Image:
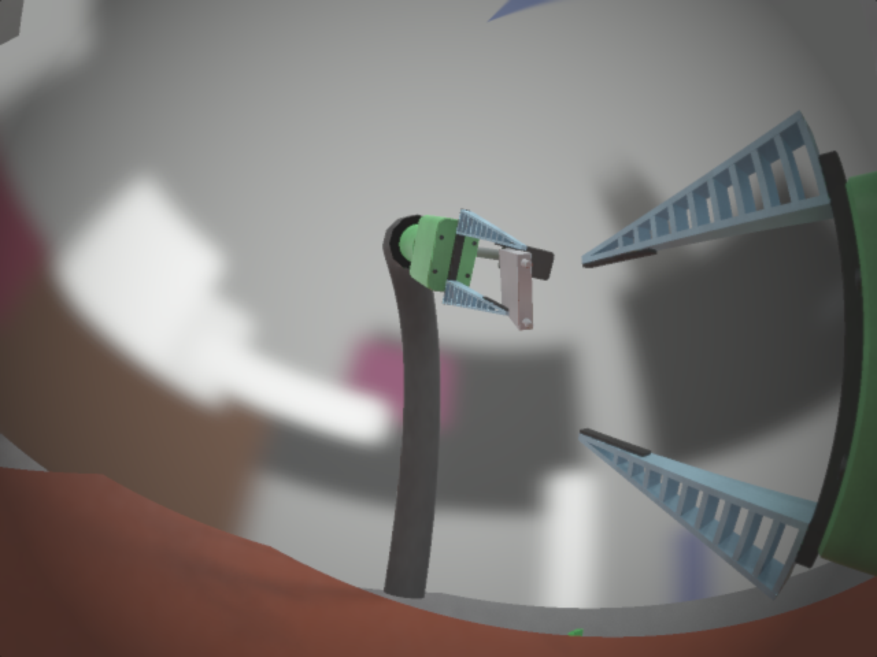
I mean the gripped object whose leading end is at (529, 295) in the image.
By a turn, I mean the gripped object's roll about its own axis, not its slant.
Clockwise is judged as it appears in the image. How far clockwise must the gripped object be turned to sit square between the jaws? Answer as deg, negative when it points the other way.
16
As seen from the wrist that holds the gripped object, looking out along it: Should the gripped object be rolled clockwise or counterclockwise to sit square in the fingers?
counterclockwise
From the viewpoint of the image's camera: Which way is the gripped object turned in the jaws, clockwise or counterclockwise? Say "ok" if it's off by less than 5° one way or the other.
counterclockwise
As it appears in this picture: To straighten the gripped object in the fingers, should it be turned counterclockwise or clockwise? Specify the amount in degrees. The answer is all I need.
clockwise, 16°
